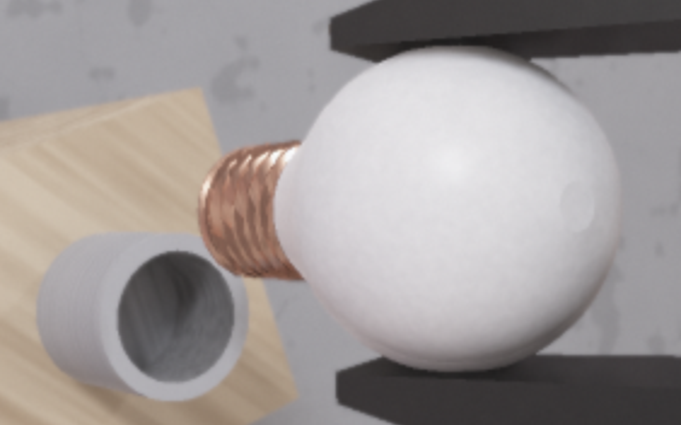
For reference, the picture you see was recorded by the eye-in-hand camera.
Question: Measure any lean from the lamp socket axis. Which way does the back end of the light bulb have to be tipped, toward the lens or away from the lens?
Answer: Toward the lens
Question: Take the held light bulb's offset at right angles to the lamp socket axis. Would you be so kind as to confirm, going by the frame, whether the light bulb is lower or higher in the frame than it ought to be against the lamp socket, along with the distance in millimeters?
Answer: Higher, 10.0 mm
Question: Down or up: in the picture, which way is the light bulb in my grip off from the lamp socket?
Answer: up
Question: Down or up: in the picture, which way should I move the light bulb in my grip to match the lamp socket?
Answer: down
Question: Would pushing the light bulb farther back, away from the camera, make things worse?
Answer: No
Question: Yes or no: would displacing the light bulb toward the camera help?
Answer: No
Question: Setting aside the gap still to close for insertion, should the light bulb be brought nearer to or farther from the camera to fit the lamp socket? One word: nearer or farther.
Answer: farther
